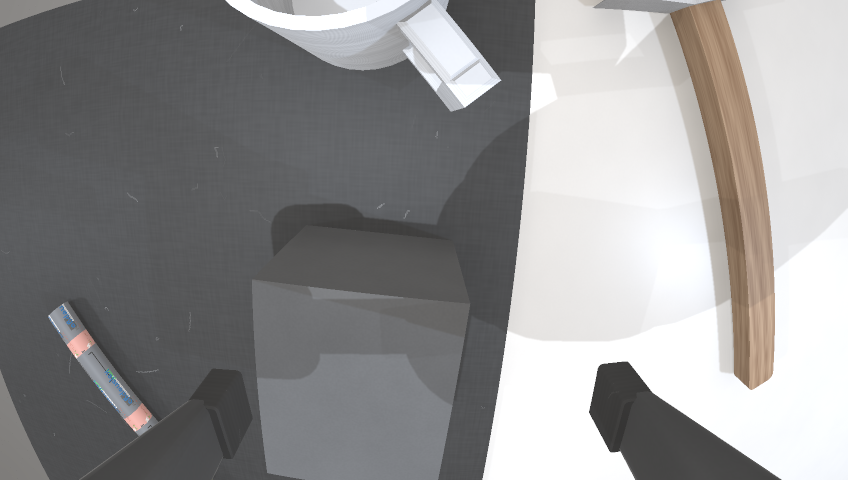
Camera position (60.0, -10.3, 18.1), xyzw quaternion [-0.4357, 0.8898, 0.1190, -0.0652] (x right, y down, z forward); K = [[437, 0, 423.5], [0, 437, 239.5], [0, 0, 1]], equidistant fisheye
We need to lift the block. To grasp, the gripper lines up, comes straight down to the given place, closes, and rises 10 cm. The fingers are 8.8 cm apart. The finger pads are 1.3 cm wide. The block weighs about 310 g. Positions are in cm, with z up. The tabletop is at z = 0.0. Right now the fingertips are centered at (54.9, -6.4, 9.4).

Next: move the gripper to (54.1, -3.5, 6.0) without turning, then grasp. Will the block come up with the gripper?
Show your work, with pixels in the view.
Open fingertips: (245, 389) and (496, 391)
Their height above the table: 6.0 cm
Way in: clear.
The fingers overlap it by 0.8 cm from their tips.
Width at the pads: 6.5 cm
Once gripped, the pads press on it about 5° from head-on.
Weight: about 310 g
Center of mass: (363, 353), 0.1 cm horizontally from the middle of where it's gripped
The pads can hold that.
Answer: Yes.

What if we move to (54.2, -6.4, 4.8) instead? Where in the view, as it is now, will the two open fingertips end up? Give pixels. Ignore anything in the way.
(306, 333) and (556, 328)

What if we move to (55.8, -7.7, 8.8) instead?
(261, 332) and (609, 324)

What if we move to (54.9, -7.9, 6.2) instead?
(314, 312) and (595, 304)

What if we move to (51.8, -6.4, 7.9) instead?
(337, 434) and (616, 419)

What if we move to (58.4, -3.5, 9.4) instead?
(106, 347) and (419, 363)

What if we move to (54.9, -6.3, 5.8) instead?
(283, 333) and (553, 328)

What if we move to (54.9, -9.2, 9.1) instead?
(326, 335) and (673, 320)

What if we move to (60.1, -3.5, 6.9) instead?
(117, 272) and (379, 273)
